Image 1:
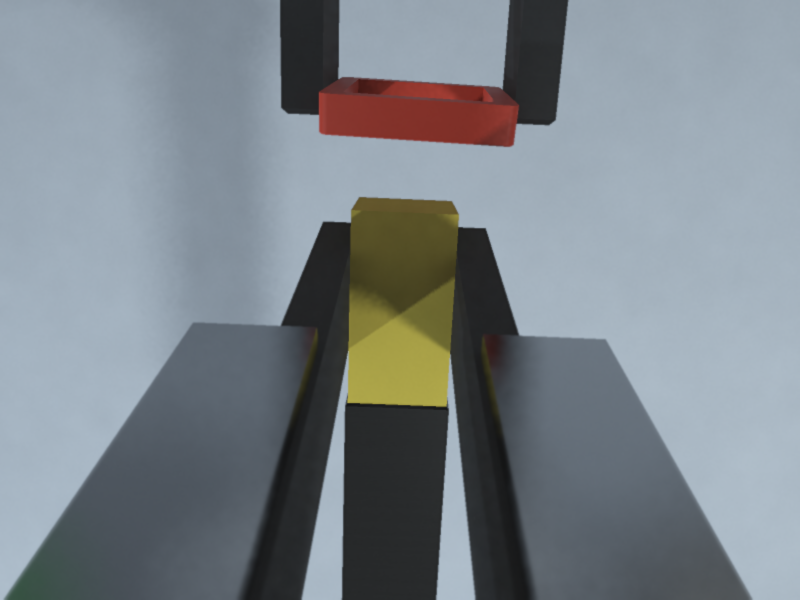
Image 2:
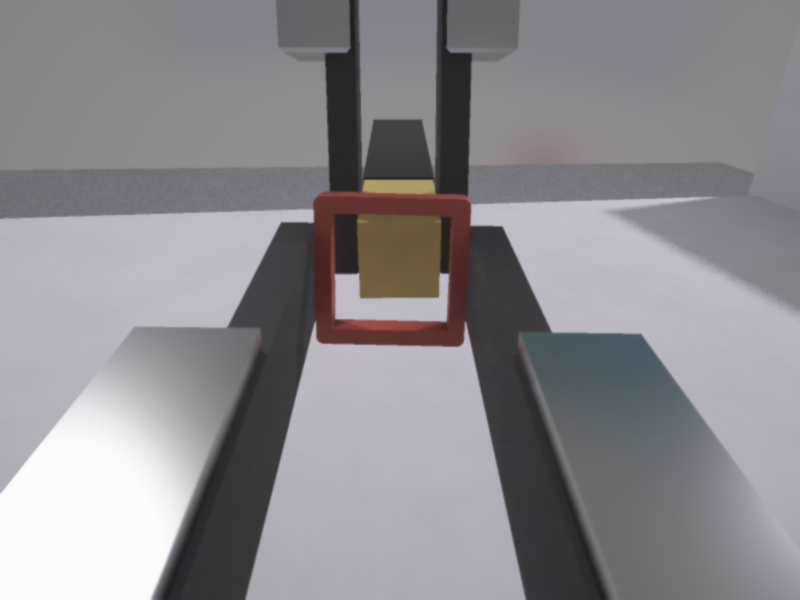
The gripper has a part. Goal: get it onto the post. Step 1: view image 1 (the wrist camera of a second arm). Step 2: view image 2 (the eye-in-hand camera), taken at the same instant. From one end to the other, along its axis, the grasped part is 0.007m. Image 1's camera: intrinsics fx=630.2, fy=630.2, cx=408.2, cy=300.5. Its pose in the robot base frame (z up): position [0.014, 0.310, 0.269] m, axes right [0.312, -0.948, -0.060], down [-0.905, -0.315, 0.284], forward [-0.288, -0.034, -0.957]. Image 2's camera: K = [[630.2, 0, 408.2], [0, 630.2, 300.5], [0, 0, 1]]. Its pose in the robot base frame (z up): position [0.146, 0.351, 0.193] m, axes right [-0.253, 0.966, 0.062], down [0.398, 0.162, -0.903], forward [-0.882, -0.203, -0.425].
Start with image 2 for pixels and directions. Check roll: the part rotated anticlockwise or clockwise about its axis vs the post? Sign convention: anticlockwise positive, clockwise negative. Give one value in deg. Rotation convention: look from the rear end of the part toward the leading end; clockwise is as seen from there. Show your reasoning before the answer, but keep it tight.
Across its leading end, its midline runs from [318, 264] to [465, 268]
Matched to the post, that would run from [318, 266] to [465, 266]
So it's rolled about 1° clockwise
So: -1

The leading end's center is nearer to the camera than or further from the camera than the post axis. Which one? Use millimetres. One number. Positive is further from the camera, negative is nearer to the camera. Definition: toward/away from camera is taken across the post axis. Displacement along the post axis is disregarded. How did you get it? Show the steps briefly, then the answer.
Image 2: leading end at [392, 266], post at [399, 261]
Image 1: leading end at [417, 126], post at [405, 205]
Let g be the gap along the axis, d the offset away from image 2's camera, and s the offset to the right in image 2
s ≈ -1.9 mm
In image 2 it looks 1.2 mm out along the axis: 0.38 g + 0.93 d + 0.01 s = 1.2
In image 1 it looks 16.0 mm out along the axis: 0.99 g + 0.13 d = 16.0
Solving: g = 16.9 mm, d = -5.6 mm
So: -5.6

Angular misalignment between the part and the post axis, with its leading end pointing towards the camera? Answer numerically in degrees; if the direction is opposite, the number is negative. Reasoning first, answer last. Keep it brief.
If it were straight, the part would be seen about 23° from end-on
It's seen about 15° from end-on
Its rear end leans 23 - 15 = 8° nearer to the camera, so its leading end points further from the camera
So: -8

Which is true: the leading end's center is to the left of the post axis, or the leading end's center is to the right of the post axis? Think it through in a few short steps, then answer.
Leading end at [392, 266], post at [399, 261]
Gap along the axis ≈ 16.8 mm
Pushed straight on, it lands at [392, 241]
Its miss has a component of 7.0 px to the left
Scale that way ≈ 3.76 px/mm
Offset = 7.0 / 3.76 = 1.9 mm
So: left

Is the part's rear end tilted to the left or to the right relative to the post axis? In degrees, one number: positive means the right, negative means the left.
-1

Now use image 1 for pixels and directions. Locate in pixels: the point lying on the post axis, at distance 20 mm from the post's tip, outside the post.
[409, 109]

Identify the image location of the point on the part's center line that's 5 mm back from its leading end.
[419, 100]

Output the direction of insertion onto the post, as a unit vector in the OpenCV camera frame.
[-0.04, 0.96, 0.28]

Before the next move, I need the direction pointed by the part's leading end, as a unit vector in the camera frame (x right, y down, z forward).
[-0.06, 0.91, 0.41]

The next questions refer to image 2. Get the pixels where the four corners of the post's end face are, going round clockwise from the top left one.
[357, 222], [441, 222], [439, 297], [359, 298]

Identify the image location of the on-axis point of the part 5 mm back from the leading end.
[391, 271]

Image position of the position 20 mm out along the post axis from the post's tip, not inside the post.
[399, 292]

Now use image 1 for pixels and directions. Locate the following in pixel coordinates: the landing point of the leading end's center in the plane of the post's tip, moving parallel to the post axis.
[414, 209]
